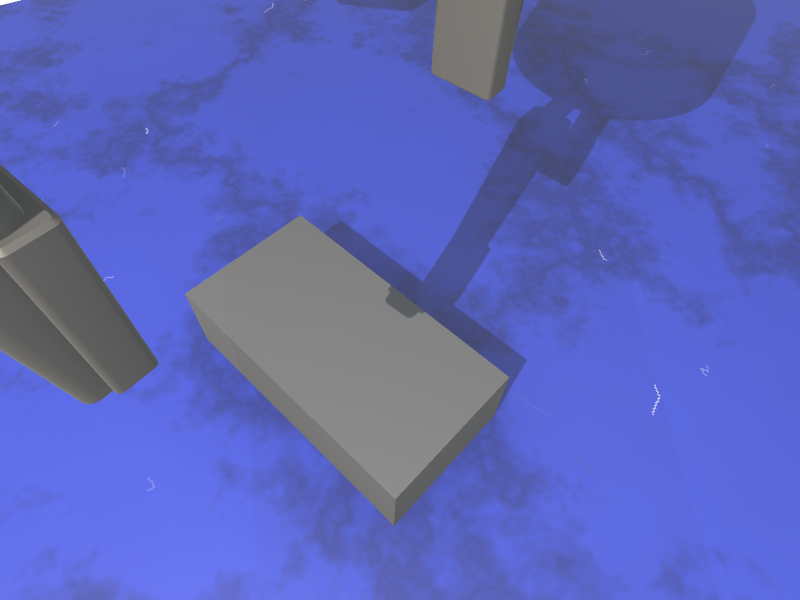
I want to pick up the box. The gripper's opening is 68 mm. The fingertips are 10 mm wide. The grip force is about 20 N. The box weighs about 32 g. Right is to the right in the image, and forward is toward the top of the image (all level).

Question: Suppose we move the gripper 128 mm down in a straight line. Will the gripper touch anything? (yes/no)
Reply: yes
